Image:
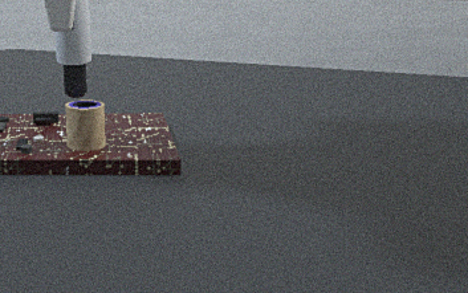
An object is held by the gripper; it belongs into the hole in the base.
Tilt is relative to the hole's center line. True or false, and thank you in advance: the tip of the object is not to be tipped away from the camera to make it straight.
True
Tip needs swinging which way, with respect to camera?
Toward the camera.
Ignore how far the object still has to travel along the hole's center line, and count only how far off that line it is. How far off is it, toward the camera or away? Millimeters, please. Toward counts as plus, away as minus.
-8.8 mm
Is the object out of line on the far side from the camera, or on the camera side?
On the far side from the camera, 8.8 mm.
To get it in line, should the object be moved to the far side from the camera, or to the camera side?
To the camera side, 8.8 mm.
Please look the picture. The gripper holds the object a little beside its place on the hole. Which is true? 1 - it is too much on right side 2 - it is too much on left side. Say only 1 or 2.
2
